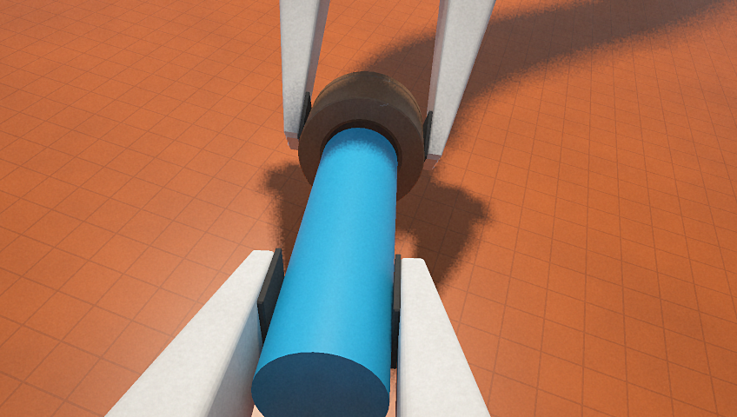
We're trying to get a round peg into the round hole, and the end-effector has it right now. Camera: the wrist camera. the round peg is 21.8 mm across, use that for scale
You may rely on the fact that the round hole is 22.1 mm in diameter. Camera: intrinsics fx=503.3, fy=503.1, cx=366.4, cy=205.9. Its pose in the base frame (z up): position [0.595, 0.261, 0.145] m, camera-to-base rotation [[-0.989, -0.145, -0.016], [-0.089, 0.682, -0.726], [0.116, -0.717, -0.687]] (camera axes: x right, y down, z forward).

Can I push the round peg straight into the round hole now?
Yes. It's lined up and straight, so slide it straight in.
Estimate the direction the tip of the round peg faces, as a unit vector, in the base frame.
[0.00, -0.98, -0.18]
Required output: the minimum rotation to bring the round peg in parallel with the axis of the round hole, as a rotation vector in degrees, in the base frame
[0, 0, 0]
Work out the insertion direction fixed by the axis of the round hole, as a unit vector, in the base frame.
[0.00, -0.98, -0.18]
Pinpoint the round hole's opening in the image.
(360, 157)
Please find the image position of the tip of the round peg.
(359, 162)
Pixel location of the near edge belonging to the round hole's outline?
(366, 123)
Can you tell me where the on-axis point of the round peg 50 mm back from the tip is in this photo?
(340, 277)
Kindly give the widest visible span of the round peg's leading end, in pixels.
75 px
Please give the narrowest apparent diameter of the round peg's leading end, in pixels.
66 px
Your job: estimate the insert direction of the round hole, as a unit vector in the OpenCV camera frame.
[0.07, -0.54, 0.84]
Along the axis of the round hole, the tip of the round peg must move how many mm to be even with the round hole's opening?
3.1 mm
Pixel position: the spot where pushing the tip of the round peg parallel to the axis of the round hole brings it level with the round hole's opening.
(360, 157)
